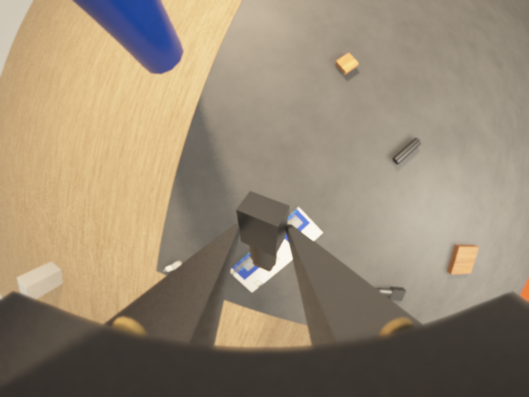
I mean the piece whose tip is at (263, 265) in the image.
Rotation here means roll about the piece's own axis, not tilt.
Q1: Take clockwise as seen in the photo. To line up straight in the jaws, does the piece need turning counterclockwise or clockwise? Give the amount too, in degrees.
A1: 27° counterclockwise

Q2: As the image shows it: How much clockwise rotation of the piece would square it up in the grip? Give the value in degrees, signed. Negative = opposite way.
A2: -27

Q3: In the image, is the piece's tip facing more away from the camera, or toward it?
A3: Away

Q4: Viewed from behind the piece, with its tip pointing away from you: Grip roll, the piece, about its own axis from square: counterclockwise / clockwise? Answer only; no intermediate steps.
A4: Clockwise

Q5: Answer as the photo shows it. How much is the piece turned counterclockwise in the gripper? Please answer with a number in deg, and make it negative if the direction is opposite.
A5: -27
